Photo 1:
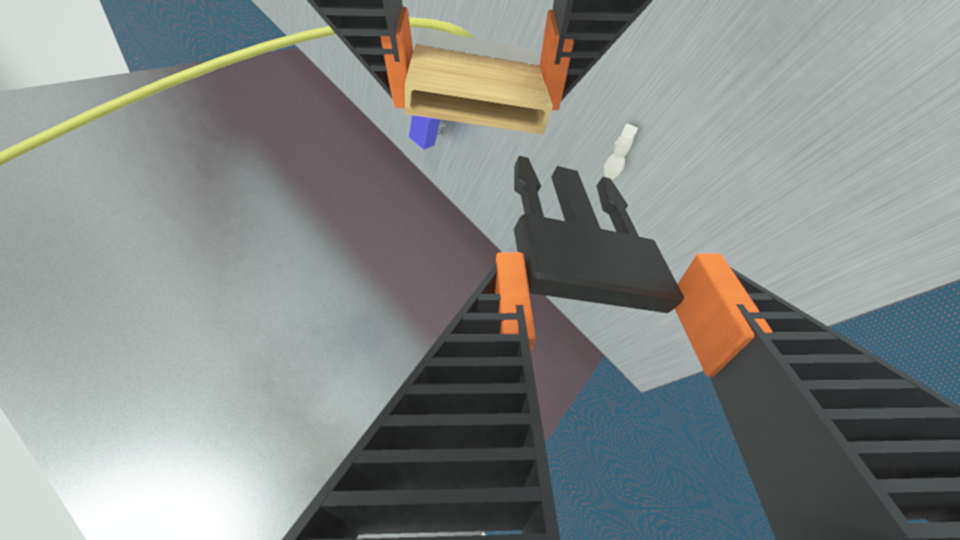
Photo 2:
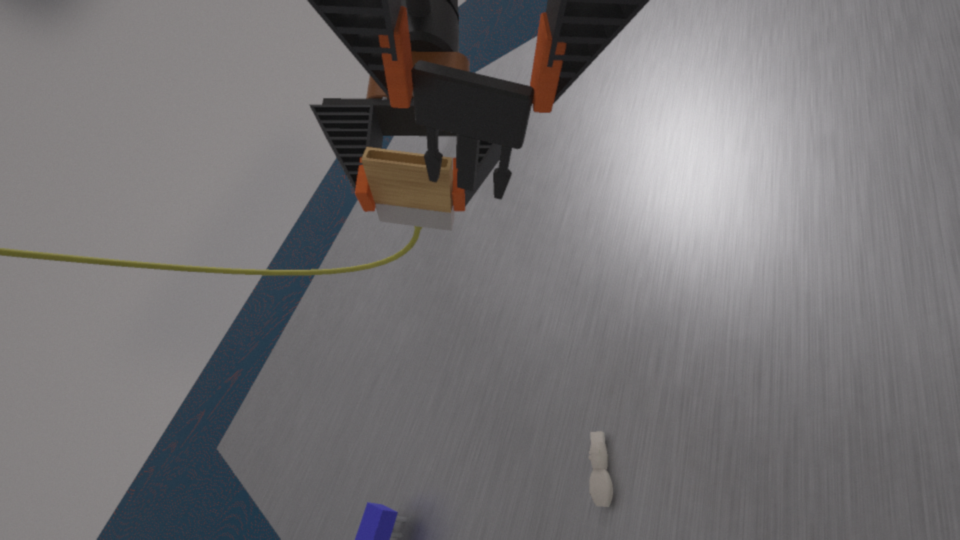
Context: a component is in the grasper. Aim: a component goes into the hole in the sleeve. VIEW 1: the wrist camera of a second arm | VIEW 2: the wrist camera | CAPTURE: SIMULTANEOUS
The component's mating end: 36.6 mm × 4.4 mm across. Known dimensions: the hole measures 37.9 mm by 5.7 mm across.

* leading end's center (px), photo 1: [563, 172]
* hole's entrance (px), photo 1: [478, 110]
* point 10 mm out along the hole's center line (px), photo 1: [479, 127]
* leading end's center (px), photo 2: [466, 186]
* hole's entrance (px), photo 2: [407, 158]
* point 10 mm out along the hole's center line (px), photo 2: [404, 140]
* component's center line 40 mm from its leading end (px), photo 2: [471, 103]
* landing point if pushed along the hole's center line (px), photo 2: [466, 190]
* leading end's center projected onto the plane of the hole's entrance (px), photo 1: [562, 169]
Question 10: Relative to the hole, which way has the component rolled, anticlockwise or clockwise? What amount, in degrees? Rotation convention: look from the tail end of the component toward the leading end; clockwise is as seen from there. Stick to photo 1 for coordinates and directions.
clockwise, 8 deg
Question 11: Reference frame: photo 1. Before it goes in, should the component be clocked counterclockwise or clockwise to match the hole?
counterclockwise
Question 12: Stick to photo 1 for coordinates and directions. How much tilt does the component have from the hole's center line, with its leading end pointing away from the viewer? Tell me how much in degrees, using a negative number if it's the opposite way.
-1
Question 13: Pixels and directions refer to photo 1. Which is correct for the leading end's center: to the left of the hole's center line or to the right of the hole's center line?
right
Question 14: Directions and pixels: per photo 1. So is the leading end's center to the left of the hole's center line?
no
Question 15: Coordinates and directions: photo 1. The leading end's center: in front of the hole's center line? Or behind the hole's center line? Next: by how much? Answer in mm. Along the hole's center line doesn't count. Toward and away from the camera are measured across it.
behind, 26.0 mm
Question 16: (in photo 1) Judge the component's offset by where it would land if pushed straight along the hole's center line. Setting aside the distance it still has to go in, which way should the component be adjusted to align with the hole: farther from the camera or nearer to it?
Nearer
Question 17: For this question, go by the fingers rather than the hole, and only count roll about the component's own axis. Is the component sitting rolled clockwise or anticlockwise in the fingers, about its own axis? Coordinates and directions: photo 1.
clockwise
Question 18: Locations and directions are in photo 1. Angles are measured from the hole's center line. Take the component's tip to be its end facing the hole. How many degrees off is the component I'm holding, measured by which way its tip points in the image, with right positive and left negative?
-2°
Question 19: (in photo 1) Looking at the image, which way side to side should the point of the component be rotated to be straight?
Right
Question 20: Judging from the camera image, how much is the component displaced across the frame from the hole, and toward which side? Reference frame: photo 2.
25.2 mm toward the right
